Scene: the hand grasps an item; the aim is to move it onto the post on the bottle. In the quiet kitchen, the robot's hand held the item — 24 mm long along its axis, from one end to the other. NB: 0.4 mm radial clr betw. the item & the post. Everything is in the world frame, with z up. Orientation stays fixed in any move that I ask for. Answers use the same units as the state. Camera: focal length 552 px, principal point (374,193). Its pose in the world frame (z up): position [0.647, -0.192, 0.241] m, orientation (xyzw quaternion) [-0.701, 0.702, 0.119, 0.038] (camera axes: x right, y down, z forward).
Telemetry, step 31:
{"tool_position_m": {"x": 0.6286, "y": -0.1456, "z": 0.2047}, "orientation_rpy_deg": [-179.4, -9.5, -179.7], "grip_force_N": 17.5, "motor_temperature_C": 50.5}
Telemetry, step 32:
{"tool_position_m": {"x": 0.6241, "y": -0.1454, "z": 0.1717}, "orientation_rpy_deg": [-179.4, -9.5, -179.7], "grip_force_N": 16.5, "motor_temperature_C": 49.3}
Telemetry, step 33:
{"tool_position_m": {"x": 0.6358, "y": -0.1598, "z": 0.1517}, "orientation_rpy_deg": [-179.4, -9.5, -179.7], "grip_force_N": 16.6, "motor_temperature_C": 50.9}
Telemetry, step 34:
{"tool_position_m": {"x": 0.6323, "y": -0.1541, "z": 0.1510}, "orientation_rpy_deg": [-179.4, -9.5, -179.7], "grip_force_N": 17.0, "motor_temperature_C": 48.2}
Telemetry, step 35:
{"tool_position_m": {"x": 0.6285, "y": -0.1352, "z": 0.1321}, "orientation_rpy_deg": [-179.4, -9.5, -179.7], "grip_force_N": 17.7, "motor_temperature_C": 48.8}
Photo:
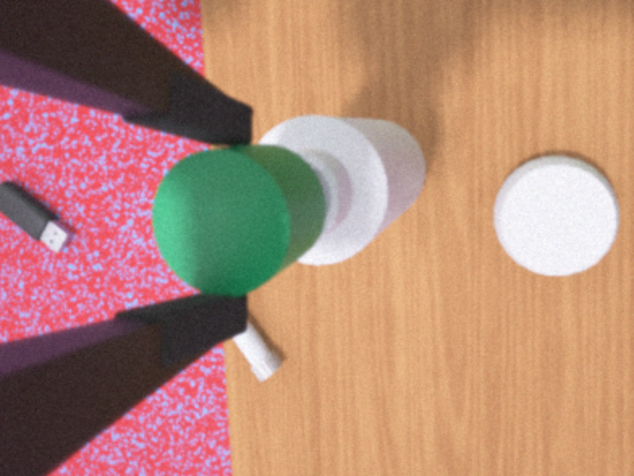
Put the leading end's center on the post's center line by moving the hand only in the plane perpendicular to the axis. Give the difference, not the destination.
{"x": 0.0001, "y": -0.0011, "z": 0.0000}
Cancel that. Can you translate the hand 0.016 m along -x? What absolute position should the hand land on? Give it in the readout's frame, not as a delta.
{"x": 0.6125, "y": -0.1352, "z": 0.1321}
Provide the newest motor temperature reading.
48.8 C
